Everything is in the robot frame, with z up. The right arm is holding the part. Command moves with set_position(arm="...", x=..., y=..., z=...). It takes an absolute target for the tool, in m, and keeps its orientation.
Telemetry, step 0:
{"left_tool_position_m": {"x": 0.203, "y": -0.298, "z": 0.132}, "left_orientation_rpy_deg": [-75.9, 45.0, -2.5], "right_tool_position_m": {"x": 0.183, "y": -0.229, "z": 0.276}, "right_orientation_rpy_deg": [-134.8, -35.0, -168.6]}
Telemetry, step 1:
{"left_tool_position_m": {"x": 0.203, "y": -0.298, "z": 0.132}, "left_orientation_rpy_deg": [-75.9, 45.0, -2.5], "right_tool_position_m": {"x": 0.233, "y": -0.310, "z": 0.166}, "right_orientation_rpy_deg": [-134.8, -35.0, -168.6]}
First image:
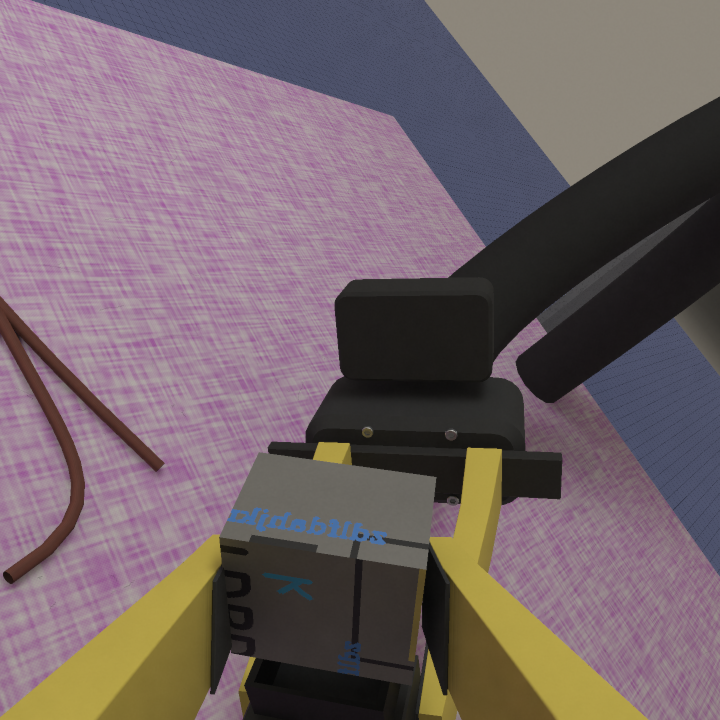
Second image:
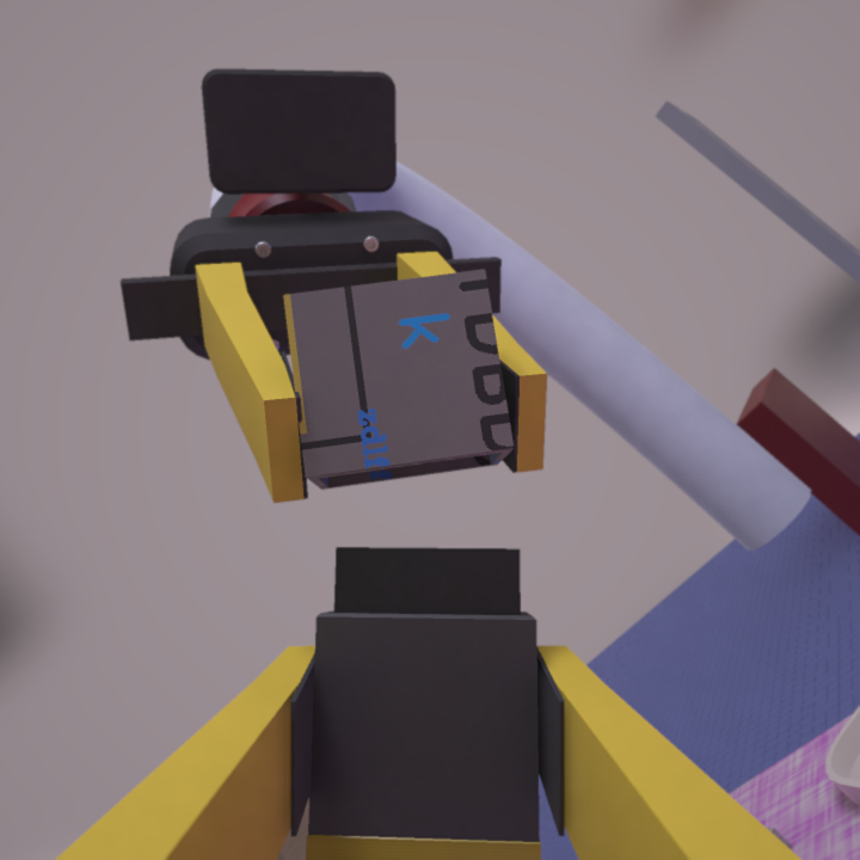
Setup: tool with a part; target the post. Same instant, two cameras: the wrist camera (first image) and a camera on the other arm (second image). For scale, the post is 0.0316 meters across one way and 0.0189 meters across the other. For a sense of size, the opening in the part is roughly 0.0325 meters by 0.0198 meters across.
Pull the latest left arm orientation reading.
[-75.9, 45.0, -2.5]
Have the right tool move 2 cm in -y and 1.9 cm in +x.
set_position(arm="right", x=0.252, y=-0.330, z=0.166)
